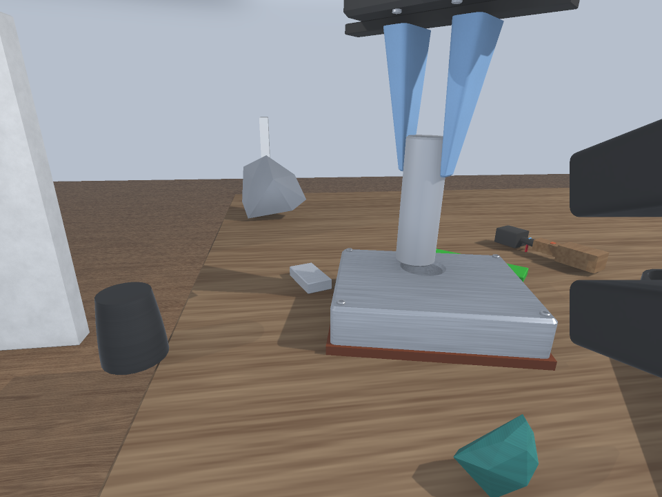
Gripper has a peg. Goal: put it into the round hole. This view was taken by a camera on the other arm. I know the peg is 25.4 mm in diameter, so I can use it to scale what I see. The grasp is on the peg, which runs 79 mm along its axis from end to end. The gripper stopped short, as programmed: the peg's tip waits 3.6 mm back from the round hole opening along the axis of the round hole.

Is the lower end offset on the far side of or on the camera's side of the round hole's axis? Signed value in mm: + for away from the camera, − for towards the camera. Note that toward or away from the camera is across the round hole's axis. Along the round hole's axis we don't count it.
1.3
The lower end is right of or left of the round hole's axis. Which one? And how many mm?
Left, 5.6 mm
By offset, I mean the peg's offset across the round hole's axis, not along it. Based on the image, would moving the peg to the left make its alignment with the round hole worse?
Yes
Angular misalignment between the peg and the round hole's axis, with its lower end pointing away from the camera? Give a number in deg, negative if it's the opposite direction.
0
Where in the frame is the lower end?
(414, 259)
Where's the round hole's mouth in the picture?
(422, 266)
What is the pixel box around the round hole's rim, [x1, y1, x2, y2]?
[403, 259, 442, 274]
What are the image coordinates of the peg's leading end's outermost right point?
(432, 261)
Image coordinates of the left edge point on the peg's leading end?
(397, 258)
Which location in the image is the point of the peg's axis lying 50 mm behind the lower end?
(422, 185)
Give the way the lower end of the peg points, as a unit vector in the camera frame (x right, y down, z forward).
[-0.02, 0.94, 0.35]
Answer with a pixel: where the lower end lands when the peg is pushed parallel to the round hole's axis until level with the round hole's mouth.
(414, 264)
